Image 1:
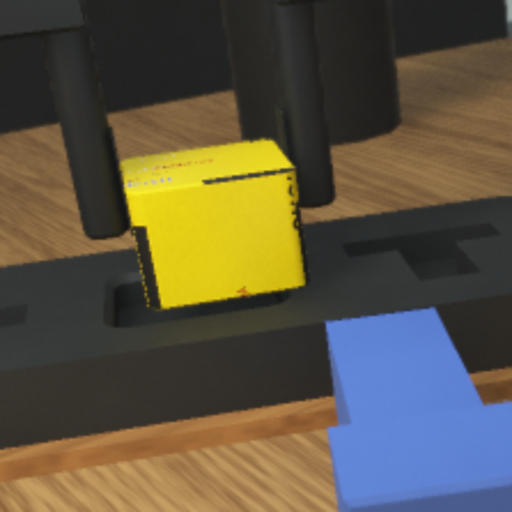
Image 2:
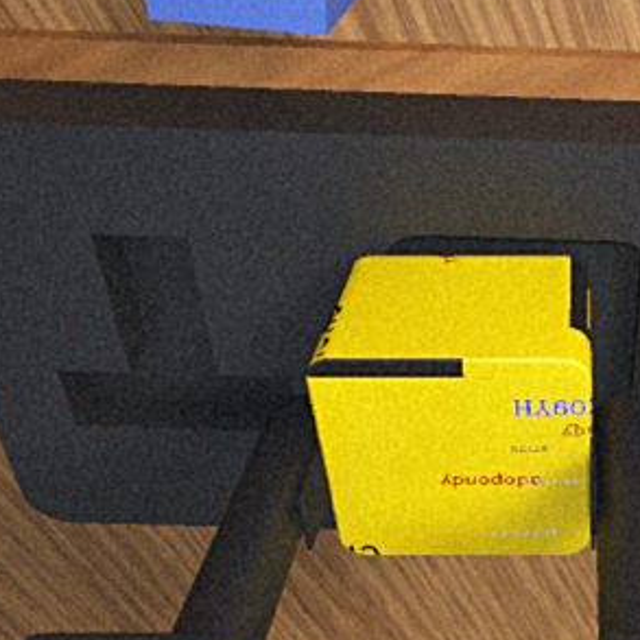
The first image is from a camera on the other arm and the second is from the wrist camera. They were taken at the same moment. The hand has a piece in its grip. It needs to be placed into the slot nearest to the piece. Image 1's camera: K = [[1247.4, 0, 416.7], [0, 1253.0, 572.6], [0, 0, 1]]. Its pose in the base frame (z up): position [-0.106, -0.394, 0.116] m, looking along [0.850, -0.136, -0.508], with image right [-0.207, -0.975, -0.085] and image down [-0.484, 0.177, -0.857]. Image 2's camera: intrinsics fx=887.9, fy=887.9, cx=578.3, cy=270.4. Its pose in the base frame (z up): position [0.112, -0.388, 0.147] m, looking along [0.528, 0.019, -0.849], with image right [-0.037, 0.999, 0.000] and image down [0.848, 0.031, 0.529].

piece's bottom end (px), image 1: (222, 276)
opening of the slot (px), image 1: (194, 288)
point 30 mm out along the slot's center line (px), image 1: (172, 166)
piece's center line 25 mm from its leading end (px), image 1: (205, 174)
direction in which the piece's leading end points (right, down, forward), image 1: [0.08, 0.86, 0.51]
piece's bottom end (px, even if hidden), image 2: (475, 352)
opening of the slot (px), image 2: (519, 349)
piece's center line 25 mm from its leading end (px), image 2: (458, 454)
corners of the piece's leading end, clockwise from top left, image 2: (350, 257), (586, 257), (585, 435), (378, 435)
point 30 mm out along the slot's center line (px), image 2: (507, 473)
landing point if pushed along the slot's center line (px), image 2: (476, 344)
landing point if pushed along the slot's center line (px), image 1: (224, 285)

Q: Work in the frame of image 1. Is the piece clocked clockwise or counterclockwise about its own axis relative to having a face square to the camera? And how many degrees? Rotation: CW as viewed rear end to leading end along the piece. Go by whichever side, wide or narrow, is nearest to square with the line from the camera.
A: counterclockwise, 3.6°

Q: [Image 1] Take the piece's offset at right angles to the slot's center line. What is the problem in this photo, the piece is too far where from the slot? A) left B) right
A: B

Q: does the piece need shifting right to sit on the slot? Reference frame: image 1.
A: no

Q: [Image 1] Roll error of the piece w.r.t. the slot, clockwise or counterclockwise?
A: counterclockwise

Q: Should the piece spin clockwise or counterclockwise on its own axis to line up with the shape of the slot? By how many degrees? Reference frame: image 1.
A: clockwise, 2.1°
